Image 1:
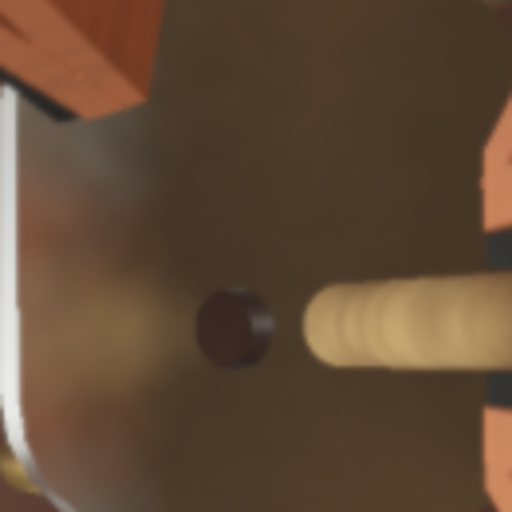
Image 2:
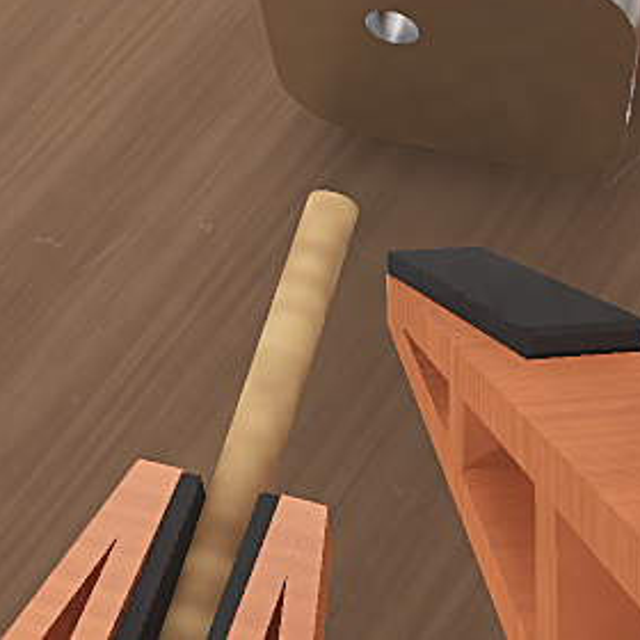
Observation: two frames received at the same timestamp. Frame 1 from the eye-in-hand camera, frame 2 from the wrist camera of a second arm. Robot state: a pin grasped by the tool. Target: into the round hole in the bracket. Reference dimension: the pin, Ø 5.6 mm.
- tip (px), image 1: [343, 325]
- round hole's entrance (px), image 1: [234, 328]
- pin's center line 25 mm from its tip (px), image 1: [496, 320]
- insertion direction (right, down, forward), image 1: [-0.45, 0.01, 0.90]
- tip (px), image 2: [333, 204]
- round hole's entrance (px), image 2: [392, 27]
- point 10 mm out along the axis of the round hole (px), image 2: [368, 98]
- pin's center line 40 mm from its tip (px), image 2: [210, 579]
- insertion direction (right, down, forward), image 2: [0.25, -0.80, 0.54]
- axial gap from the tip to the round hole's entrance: 23.6 mm
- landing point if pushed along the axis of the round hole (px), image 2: [391, 26]
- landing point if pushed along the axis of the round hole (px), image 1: [233, 328]
